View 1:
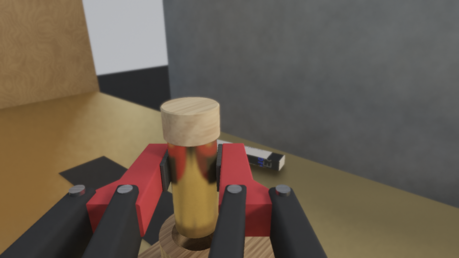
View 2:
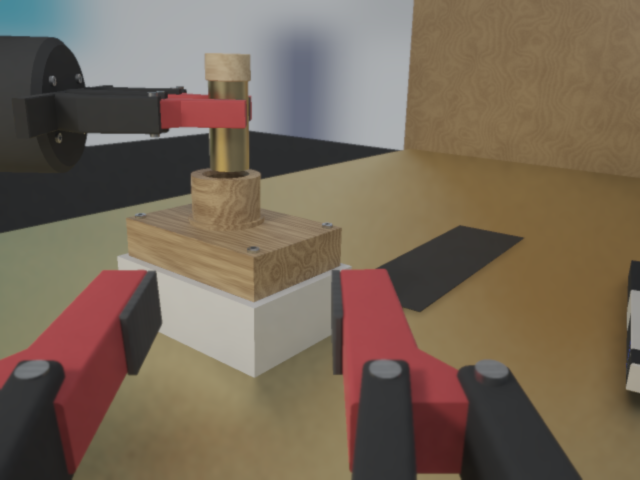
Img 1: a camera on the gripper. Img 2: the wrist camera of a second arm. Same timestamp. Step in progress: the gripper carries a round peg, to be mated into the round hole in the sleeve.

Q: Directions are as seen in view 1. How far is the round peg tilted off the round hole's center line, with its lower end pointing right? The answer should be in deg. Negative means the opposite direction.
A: 0
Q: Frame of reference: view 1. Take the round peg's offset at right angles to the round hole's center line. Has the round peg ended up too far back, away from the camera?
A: Yes
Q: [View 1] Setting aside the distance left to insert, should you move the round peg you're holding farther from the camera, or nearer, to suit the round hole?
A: Nearer
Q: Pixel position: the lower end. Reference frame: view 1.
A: [197, 222]
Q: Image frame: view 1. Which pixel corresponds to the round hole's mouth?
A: [198, 229]
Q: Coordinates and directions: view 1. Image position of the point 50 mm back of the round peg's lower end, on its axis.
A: [191, 122]
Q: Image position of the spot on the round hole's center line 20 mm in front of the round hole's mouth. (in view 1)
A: [196, 194]
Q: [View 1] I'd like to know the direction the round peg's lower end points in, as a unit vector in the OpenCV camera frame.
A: [0.00, 0.93, 0.37]
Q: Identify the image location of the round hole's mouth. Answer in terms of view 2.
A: [225, 173]
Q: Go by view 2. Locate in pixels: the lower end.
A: [229, 168]
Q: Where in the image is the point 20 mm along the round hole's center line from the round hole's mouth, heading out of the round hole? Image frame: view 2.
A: [225, 135]
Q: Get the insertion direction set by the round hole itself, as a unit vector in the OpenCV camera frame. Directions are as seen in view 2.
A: [-0.03, 0.96, 0.29]
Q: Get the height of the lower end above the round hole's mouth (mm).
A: 2.9 mm
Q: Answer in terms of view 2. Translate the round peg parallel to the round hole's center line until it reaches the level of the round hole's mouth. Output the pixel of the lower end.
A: [229, 173]
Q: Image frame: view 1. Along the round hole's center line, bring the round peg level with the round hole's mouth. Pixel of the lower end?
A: [197, 226]
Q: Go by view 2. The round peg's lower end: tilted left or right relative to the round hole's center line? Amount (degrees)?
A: 0 degrees
